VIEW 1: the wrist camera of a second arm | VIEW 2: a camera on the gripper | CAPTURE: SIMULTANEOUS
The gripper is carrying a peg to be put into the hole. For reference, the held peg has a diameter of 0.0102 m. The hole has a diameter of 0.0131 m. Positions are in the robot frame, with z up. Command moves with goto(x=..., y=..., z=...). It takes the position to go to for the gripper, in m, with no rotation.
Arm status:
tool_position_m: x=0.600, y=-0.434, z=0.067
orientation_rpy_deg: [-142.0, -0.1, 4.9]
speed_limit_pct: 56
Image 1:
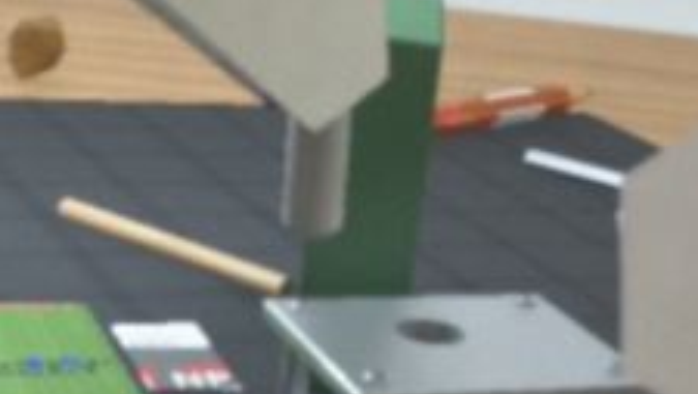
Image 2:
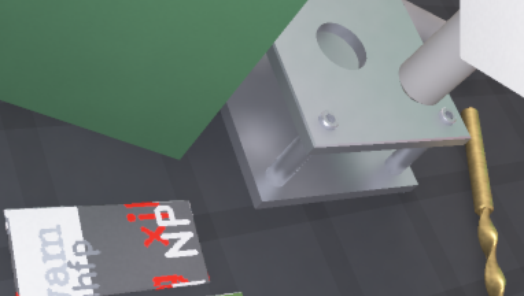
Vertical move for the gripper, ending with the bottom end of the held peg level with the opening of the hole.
goto(x=0.600, y=-0.434, z=0.050)

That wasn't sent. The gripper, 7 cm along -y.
goto(x=0.600, y=-0.504, z=0.067)
